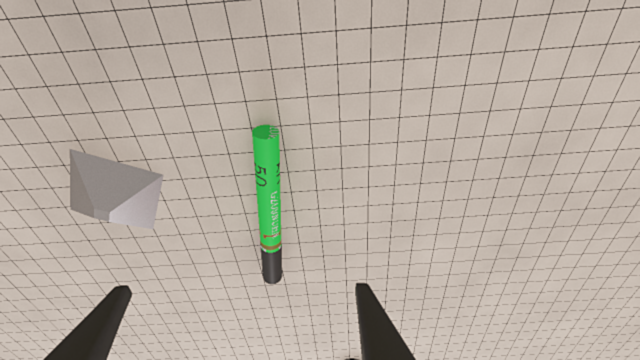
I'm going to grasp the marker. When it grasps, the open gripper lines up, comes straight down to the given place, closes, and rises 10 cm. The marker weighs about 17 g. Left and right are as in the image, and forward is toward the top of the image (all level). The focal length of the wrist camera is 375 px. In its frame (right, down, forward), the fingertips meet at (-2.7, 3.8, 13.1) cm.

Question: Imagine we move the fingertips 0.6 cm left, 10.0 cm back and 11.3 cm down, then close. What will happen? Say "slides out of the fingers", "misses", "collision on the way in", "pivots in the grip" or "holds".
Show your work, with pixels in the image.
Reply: Open fingertips: (221, 236) and (325, 235)
Their height above the table: 0.6 cm
Way in: clear.
The fingers overlap it by 1.0 cm from their tips.
Width at the pads: 1.5 cm
Once gripped, the pads press on it head-on.
Weight: about 17 g
Center of mass: (269, 216), 2.3 cm horizontally from the middle of where it's gripped
The pads can hold that.
Answer: holds

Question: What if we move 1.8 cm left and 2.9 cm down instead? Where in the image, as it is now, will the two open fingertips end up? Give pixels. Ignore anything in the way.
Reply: (112, 229) and (305, 227)

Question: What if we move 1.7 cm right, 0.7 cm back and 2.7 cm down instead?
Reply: (200, 241) and (387, 239)
